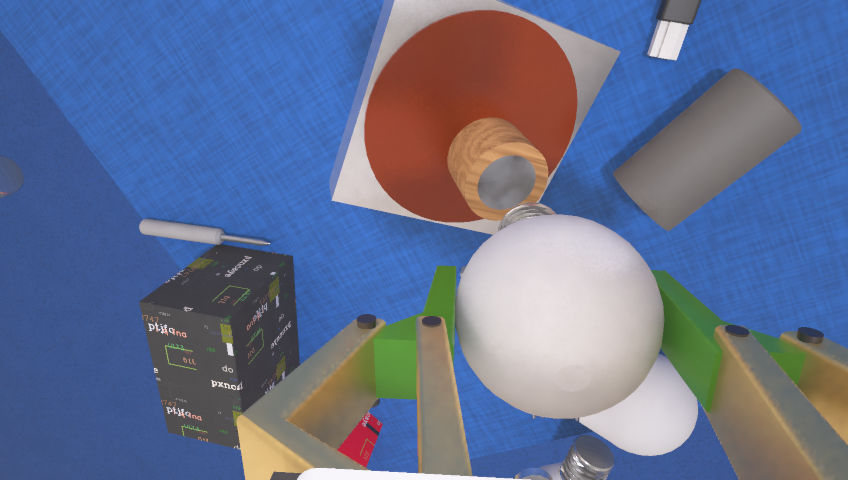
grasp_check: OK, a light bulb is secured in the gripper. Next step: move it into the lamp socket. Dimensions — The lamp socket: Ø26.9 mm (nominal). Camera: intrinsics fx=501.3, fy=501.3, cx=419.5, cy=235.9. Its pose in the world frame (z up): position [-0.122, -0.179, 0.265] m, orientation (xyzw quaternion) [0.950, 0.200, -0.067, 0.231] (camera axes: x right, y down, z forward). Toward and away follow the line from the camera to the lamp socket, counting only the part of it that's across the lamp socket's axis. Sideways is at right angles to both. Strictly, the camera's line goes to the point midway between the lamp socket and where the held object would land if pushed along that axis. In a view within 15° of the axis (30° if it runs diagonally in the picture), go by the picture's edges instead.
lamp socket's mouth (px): (506, 183)
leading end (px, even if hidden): (529, 232)
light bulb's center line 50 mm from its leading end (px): (549, 297)
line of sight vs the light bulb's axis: 24.1 deg
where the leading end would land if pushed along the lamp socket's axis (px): (501, 192)
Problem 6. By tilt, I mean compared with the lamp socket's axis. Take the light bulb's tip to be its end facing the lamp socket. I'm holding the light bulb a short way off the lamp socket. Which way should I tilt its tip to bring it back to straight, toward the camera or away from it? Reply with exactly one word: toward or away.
toward
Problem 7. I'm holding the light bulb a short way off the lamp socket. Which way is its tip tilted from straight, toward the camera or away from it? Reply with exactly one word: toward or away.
away
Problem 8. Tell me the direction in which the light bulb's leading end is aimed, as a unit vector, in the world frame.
[-0.12, -0.07, -0.99]
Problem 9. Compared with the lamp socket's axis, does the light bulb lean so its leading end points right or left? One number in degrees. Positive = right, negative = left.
7.3
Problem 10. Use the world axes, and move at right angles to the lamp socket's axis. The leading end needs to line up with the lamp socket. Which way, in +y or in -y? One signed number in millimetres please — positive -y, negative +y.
-4.9
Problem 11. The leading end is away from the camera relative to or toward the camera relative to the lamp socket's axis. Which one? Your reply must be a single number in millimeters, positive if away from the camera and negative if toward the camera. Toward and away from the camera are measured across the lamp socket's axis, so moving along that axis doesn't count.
2.6
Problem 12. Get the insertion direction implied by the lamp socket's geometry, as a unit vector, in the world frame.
[-0.45, 0.00, -0.89]
